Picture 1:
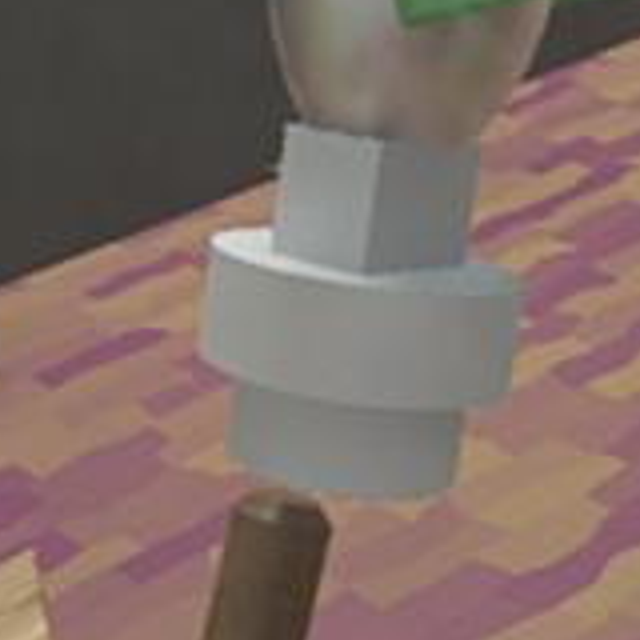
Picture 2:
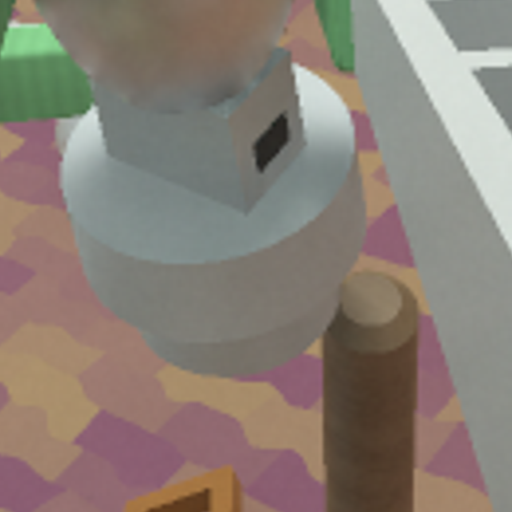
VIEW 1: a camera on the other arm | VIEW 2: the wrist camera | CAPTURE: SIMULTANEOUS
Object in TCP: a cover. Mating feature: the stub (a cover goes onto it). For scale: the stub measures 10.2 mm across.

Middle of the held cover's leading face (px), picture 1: (340, 465)
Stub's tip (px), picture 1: (288, 496)
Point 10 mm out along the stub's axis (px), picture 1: (311, 398)
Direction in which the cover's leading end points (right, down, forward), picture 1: [-0.14, 0.98, 0.15]
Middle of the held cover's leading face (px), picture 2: (237, 292)
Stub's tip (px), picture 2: (370, 299)
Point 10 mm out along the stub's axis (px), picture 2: (370, 236)
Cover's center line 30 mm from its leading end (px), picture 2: (187, 62)
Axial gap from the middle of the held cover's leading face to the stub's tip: 6.3 mm
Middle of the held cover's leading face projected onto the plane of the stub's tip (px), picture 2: (239, 331)
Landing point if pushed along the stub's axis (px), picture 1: (324, 532)
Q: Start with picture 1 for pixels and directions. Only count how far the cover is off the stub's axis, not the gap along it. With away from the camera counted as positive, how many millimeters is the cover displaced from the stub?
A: -13.5 mm
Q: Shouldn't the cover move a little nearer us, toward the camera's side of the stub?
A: No
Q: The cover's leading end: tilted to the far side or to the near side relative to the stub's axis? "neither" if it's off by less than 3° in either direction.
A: Far side
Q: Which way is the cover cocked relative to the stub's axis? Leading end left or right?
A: Right
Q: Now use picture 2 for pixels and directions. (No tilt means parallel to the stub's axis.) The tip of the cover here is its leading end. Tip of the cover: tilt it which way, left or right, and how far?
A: 7° to the left
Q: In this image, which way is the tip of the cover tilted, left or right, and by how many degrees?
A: Right, 7 degrees
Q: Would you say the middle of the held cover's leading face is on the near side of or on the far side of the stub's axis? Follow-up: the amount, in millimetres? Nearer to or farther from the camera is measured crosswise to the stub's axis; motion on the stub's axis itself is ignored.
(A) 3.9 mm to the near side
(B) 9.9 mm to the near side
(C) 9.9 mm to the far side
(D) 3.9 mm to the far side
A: A
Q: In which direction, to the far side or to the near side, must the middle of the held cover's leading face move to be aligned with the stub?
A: Far side
